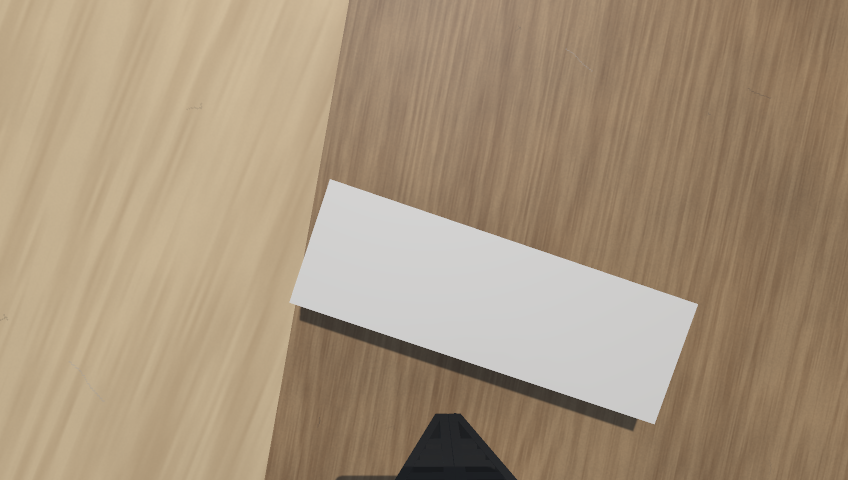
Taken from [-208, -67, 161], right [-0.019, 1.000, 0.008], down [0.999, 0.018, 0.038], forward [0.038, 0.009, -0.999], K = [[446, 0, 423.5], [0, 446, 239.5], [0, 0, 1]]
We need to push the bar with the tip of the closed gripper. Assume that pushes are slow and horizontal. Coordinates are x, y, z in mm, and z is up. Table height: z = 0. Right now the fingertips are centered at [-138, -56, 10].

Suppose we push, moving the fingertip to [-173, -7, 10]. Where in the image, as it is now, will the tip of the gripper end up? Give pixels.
[593, 329]

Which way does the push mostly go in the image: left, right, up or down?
right

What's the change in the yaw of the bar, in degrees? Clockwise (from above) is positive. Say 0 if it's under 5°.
-22

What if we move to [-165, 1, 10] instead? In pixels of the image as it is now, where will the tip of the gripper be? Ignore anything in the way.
[614, 353]

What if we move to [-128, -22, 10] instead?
[544, 455]
